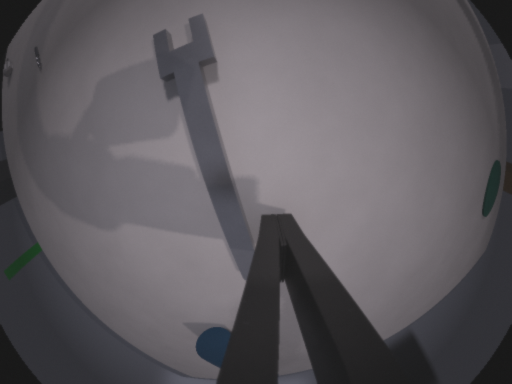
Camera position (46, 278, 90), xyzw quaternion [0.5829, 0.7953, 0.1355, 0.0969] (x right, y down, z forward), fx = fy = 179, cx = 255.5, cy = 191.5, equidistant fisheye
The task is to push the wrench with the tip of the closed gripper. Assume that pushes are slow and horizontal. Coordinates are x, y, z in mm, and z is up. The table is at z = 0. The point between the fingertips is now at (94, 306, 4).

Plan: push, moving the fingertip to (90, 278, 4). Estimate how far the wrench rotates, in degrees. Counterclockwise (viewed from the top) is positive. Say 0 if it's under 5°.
-11
